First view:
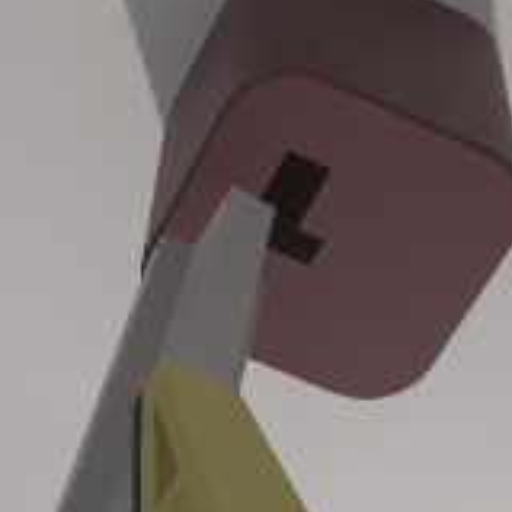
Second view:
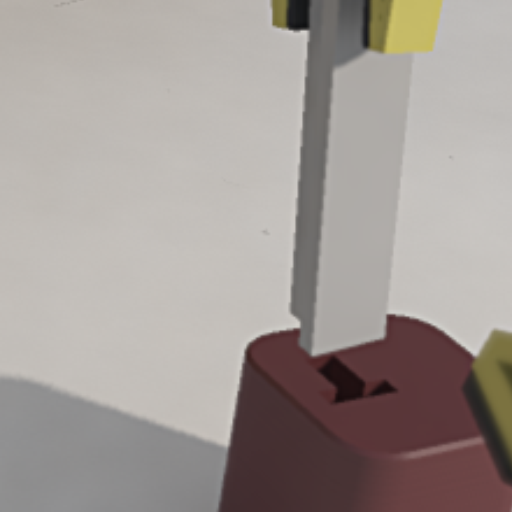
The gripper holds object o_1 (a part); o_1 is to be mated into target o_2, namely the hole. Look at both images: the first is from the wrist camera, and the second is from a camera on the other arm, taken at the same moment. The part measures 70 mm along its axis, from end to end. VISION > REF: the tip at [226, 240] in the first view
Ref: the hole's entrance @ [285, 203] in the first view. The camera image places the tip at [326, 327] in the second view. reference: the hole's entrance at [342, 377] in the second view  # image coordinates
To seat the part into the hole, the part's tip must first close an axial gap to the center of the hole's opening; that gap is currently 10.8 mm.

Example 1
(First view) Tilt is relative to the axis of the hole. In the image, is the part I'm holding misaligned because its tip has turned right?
Yes
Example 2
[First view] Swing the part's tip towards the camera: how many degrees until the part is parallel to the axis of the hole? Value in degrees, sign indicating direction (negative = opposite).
4
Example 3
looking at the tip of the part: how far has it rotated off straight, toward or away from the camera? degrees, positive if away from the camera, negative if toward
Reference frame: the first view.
+4°
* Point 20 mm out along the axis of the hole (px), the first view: [280, 298]
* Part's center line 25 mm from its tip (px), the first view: [191, 358]
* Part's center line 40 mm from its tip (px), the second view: [346, 80]
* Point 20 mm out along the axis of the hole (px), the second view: [365, 264]
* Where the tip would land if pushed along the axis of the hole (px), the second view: [314, 387]
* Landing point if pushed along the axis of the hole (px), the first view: [231, 191]
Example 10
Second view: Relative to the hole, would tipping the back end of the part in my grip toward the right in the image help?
Yes
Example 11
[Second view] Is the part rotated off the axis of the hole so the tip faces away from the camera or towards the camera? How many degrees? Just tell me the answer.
Away, 3 deg
